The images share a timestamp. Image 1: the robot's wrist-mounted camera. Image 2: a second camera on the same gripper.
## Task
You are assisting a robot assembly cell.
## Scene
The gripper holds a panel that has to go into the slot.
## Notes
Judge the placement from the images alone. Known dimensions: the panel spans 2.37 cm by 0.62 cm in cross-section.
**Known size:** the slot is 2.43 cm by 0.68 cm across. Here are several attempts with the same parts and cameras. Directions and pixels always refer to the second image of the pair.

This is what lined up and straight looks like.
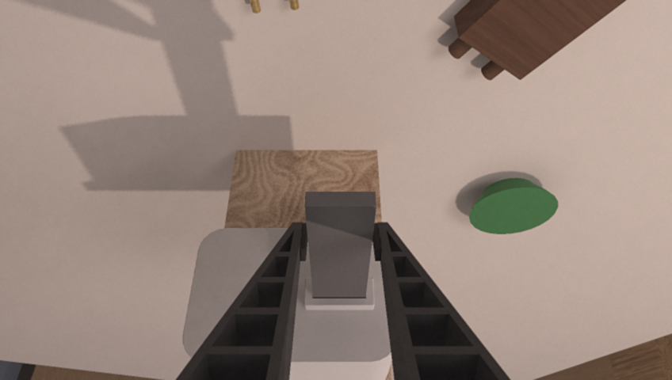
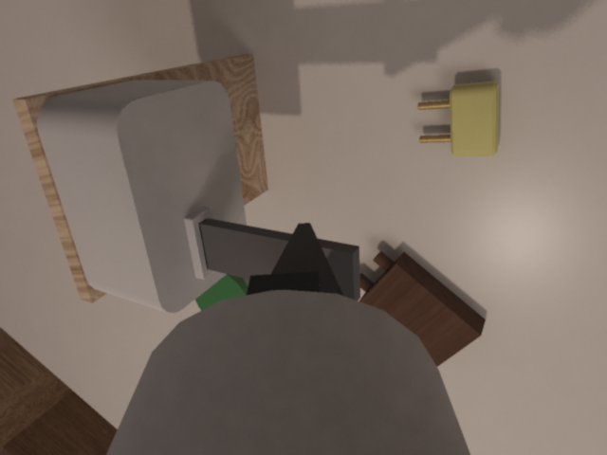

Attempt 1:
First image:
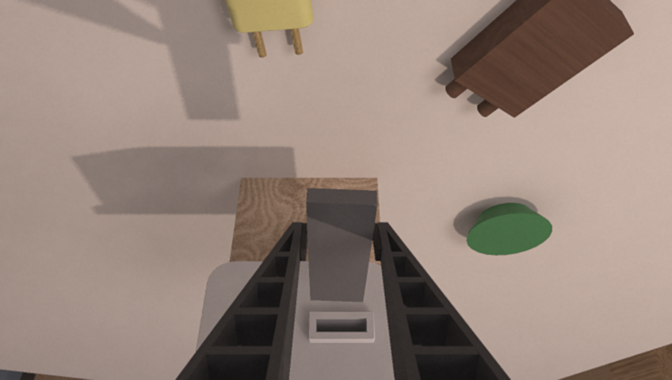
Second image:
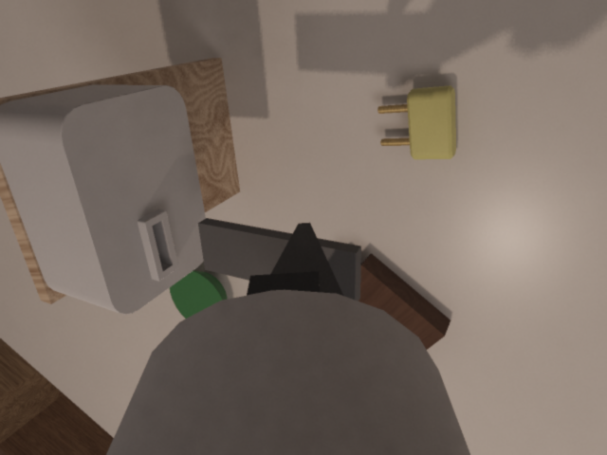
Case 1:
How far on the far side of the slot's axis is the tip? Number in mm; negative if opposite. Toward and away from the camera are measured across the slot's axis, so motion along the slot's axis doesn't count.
4
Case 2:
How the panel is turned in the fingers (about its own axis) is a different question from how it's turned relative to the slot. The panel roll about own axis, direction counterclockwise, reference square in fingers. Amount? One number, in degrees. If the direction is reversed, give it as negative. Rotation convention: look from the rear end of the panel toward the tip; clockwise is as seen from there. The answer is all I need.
-2
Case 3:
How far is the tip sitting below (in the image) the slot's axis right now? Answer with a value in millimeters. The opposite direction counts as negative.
-5
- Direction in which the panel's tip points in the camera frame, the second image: [-0.90, -0.16, 0.42]

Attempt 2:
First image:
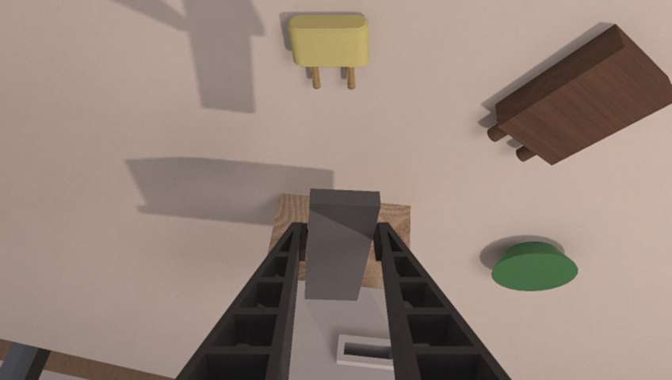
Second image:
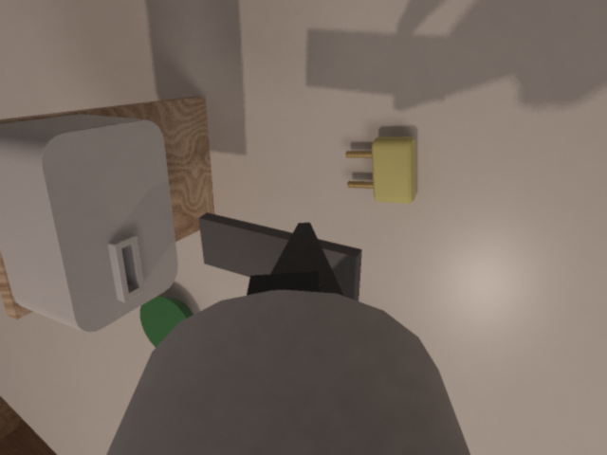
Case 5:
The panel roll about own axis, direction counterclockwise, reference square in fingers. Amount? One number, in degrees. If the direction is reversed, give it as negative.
0
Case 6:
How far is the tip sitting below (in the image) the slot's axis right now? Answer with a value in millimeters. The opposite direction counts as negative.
-23
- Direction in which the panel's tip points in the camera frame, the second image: [-0.89, -0.21, 0.40]

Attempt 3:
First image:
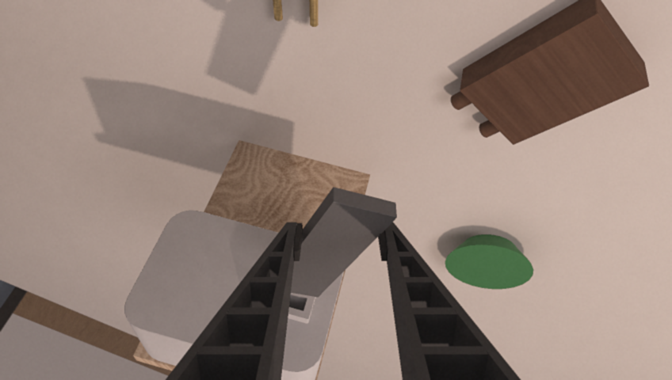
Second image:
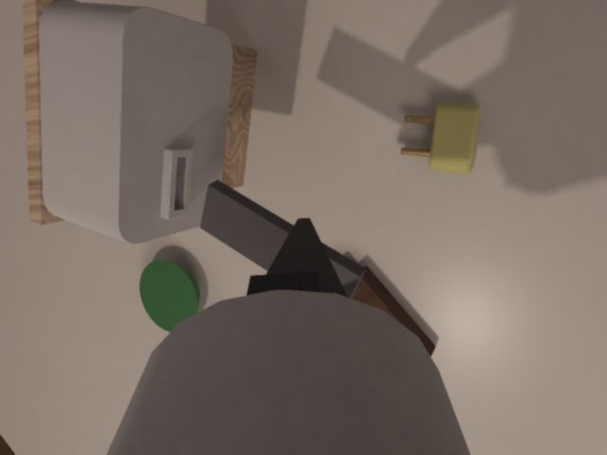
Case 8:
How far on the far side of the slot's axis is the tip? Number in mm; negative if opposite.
2
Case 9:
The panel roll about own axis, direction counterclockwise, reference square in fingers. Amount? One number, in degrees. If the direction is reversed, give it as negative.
0
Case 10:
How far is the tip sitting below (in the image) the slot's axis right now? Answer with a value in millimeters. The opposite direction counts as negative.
5
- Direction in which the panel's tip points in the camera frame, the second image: [-0.83, -0.50, 0.25]

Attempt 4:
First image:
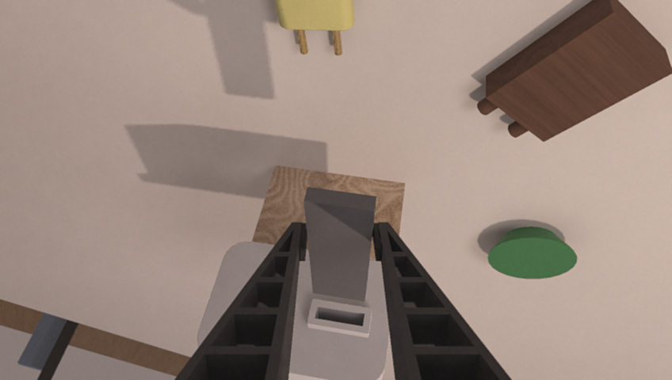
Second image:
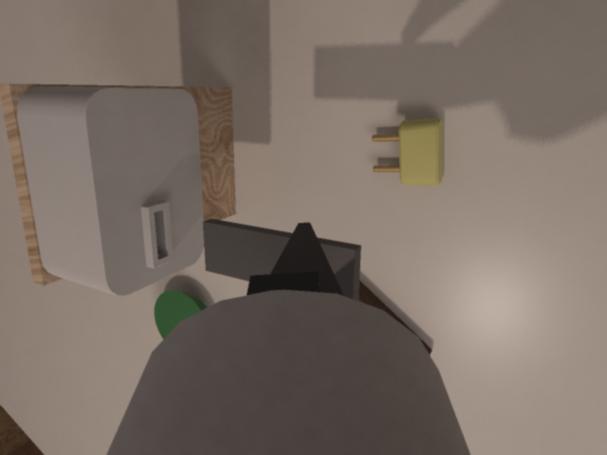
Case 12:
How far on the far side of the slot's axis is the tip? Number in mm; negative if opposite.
0
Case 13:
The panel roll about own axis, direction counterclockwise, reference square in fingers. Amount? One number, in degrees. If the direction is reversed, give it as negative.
-10
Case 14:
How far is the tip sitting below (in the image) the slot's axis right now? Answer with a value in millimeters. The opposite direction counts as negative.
0
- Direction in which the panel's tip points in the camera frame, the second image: [-0.88, -0.15, 0.46]
